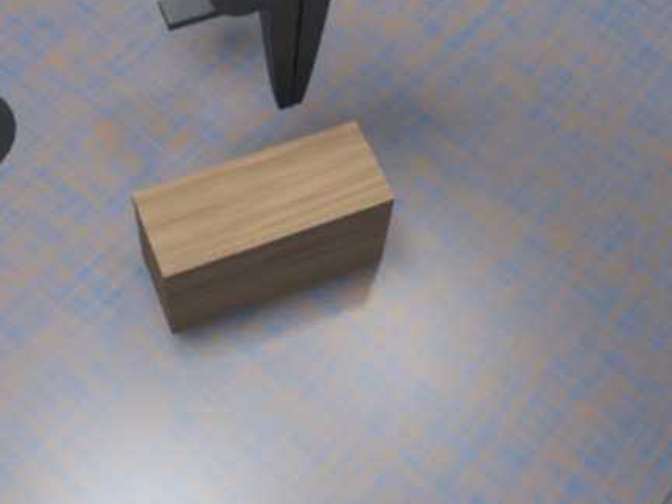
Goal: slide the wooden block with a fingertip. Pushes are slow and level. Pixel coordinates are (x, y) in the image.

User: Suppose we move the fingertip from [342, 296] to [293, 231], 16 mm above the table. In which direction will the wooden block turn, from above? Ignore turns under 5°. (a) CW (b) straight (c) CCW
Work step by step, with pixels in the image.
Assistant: In the image, it goes mostly up.
The center of mass is at [262, 228]. Projected to the push's height, it's at [262, 244].
The push's line passes right of the center of mass.
Pushing up, right of the center of mass, turns it counterclockwise.
Answer: c
